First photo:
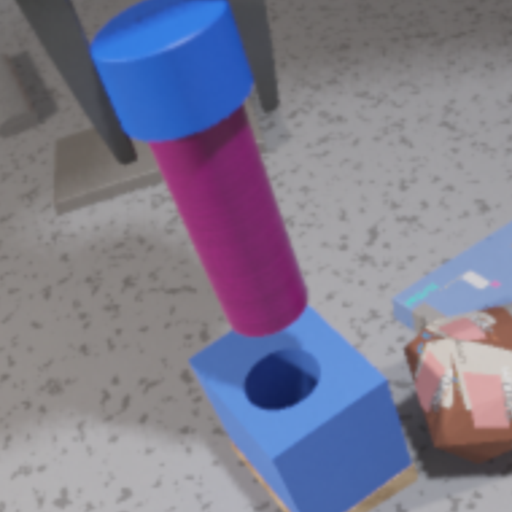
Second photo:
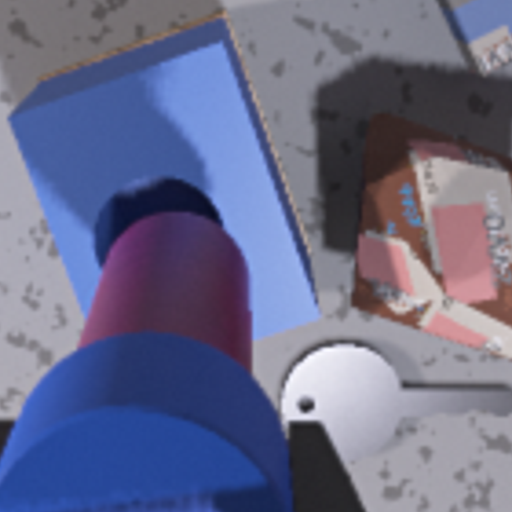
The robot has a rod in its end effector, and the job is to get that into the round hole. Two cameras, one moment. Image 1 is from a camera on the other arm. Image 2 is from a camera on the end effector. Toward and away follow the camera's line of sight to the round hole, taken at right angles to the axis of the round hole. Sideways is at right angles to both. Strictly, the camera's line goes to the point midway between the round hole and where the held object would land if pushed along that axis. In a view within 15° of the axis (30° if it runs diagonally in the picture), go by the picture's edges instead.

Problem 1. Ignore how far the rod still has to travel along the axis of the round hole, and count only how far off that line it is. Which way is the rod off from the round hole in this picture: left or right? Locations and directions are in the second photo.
right

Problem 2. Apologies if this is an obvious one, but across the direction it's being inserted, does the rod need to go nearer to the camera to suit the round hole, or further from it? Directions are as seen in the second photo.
further
